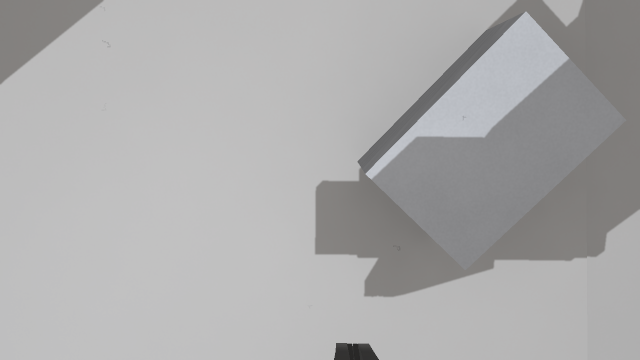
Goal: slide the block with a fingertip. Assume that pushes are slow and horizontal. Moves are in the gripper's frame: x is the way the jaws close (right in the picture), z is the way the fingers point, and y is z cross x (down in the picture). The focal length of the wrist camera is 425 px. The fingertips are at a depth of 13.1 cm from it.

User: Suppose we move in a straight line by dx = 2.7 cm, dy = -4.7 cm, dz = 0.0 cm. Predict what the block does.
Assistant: It slides along with almost no turn.

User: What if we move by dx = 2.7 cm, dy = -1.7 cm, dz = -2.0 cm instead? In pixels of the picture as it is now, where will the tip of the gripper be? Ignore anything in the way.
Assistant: (465, 335)
